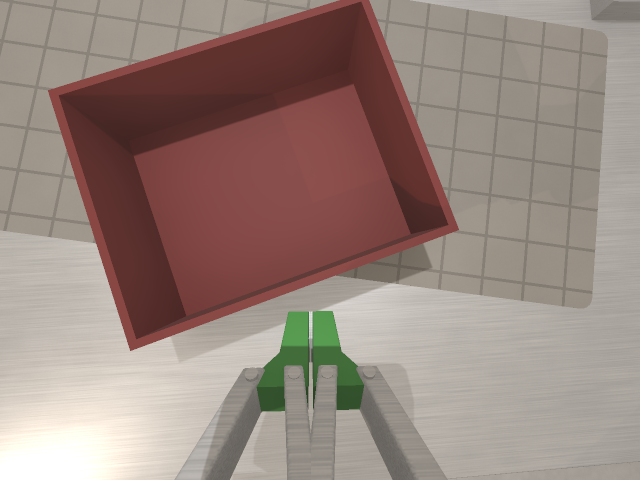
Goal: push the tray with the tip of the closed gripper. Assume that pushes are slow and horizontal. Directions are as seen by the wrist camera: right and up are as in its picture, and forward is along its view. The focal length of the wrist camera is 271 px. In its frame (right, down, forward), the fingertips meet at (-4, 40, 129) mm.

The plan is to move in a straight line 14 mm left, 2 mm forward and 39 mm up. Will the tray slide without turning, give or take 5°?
Yes

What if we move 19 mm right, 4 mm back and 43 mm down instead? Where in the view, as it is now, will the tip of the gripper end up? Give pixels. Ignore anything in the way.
(350, 419)

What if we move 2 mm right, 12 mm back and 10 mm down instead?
(313, 356)
